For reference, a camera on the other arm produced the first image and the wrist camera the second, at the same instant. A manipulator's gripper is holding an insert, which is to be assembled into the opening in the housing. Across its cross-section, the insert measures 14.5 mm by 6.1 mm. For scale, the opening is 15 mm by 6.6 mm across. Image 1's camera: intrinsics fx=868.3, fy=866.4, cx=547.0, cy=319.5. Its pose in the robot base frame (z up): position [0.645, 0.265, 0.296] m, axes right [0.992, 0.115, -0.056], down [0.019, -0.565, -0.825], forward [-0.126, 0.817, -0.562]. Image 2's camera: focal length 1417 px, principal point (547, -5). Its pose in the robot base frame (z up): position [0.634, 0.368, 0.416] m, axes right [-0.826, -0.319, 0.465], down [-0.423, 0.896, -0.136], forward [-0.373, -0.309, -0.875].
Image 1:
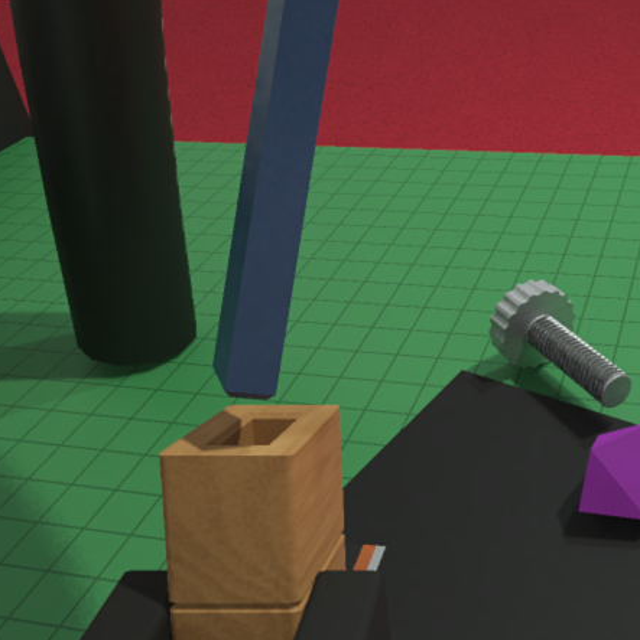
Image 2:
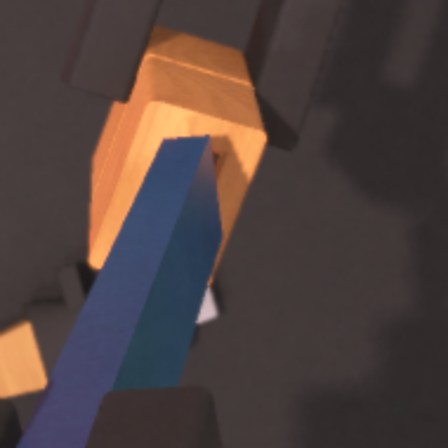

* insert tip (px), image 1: (241, 386)
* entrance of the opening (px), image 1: (258, 427)
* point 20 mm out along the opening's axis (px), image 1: (250, 282)
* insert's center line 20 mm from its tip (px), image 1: (265, 234)
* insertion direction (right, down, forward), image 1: [0.00, 0.99, 0.15]
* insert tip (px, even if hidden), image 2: (194, 185)
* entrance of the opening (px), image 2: (178, 199)
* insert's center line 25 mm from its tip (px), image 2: (162, 269)
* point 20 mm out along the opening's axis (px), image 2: (184, 263)
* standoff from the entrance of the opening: 0.0070 m
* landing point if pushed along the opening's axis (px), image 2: (191, 165)
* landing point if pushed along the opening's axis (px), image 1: (244, 438)

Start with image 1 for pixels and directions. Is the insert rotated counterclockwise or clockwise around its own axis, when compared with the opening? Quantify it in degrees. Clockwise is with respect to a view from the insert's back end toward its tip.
26 degrees counterclockwise

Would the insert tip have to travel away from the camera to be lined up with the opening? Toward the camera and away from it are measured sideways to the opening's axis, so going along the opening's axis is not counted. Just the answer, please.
yes

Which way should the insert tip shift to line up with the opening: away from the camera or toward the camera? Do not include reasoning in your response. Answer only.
away
